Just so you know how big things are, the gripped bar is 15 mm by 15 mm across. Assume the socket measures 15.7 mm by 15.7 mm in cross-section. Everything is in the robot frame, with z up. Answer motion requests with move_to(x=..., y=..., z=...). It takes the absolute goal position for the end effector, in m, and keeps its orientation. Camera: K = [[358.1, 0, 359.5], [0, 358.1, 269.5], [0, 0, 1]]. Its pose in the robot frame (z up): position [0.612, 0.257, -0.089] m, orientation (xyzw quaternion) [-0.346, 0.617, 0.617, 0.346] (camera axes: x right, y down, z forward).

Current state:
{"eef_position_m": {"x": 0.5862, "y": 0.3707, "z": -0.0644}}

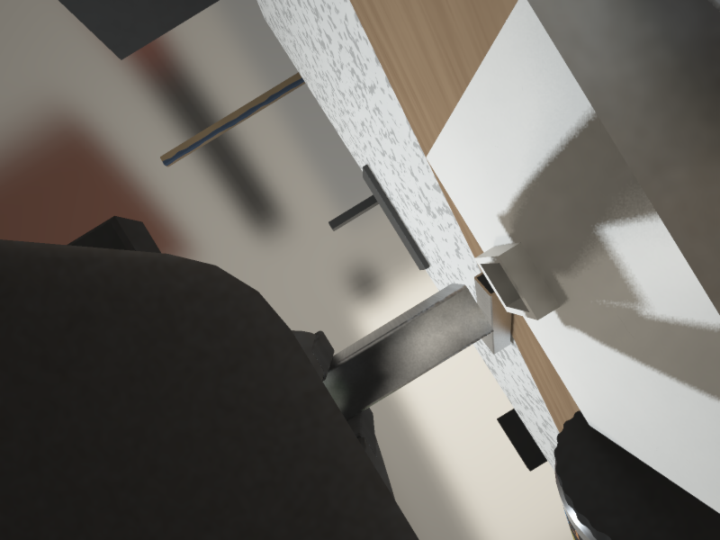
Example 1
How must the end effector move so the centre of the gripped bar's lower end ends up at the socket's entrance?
move_to(x=0.5862, y=0.3707, z=-0.0752)
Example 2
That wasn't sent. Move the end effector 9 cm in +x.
move_to(x=0.6762, y=0.3707, z=-0.0644)
